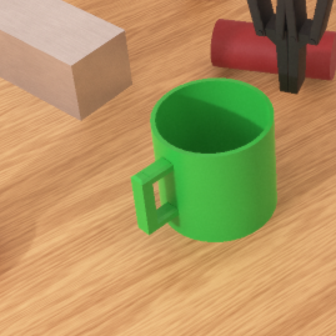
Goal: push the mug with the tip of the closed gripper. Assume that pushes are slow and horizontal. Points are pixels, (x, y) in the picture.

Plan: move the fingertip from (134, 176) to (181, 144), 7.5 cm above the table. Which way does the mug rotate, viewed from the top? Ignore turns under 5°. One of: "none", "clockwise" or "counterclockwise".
none
